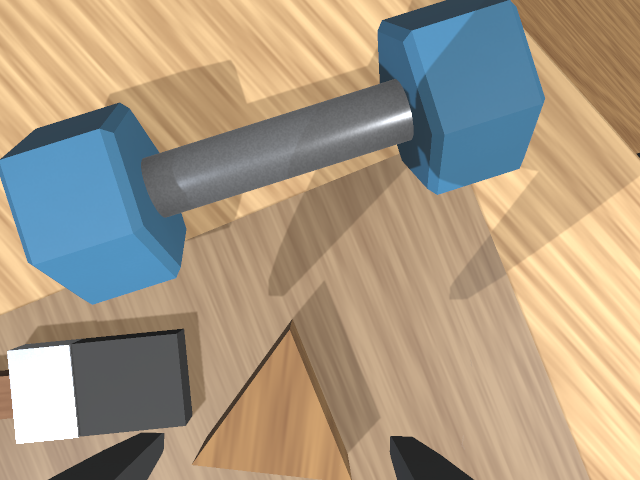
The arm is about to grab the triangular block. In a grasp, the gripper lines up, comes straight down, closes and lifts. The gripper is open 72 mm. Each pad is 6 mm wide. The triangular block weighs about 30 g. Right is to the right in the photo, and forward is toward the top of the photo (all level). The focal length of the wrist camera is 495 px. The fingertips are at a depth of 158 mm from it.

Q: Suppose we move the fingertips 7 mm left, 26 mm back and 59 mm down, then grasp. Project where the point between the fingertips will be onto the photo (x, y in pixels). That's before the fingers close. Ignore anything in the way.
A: (270, 445)

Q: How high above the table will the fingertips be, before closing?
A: 5 mm

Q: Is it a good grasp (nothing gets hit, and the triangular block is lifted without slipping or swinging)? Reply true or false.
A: true

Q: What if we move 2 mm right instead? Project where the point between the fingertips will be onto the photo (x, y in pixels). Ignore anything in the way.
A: (283, 442)

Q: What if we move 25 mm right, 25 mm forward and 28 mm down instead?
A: (349, 345)

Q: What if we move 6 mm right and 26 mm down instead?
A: (298, 412)
